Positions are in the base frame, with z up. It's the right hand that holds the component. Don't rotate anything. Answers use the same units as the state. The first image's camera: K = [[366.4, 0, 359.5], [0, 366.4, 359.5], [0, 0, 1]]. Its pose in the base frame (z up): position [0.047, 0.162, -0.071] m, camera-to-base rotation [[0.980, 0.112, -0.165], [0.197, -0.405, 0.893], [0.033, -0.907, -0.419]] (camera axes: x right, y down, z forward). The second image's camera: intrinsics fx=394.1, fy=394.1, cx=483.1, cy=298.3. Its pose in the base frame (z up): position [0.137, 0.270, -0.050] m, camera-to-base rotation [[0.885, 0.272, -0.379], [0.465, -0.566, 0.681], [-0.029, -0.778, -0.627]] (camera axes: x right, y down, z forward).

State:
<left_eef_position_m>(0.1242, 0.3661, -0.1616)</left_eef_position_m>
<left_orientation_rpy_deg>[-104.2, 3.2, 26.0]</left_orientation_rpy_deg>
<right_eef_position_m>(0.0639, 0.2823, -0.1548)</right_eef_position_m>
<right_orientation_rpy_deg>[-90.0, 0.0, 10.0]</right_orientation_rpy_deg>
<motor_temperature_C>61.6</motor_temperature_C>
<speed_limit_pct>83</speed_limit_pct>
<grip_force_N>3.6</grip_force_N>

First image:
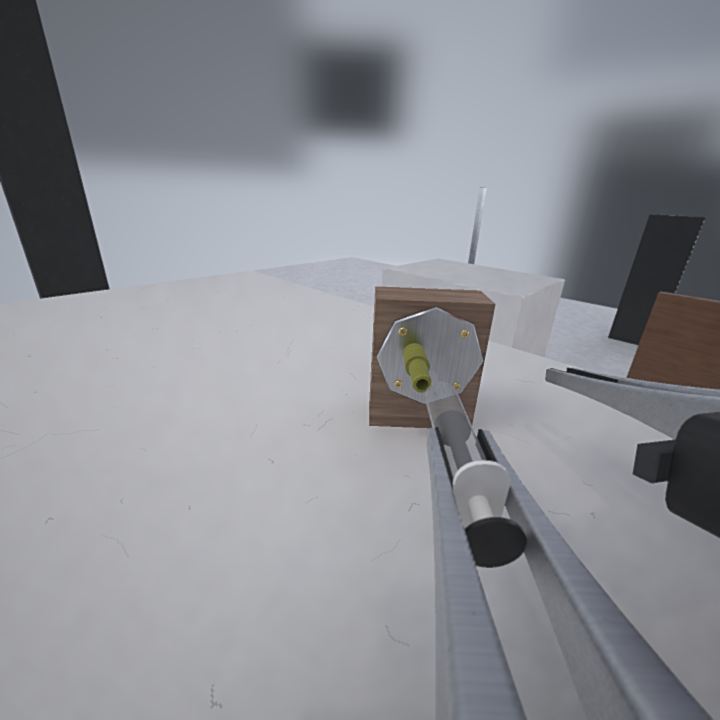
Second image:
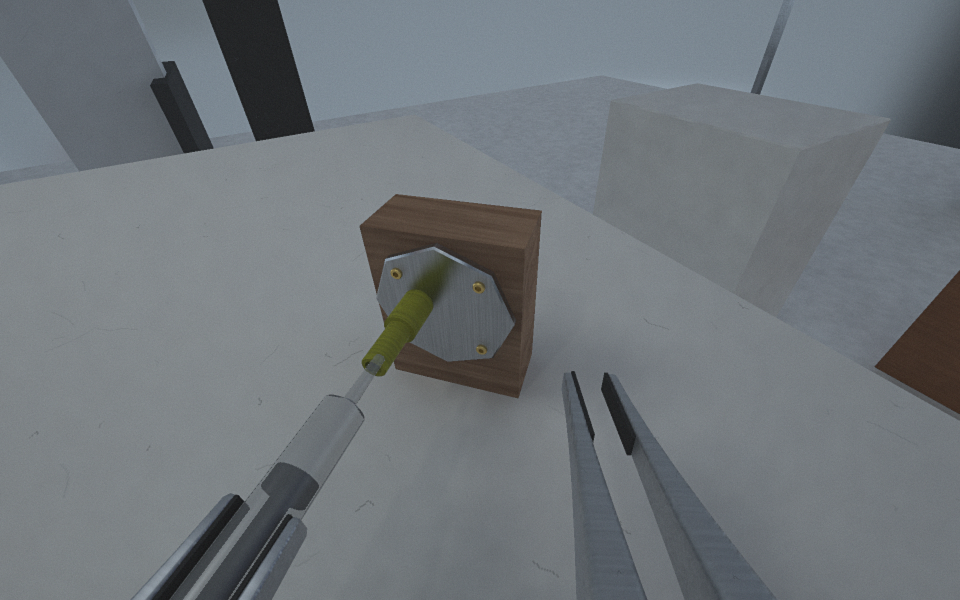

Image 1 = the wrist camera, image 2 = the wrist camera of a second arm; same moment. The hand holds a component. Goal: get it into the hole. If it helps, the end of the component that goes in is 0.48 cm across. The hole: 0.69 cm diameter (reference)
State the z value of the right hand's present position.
-0.1548

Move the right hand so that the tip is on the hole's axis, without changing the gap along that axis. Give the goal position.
(0.0593, 0.2815, -0.1621)
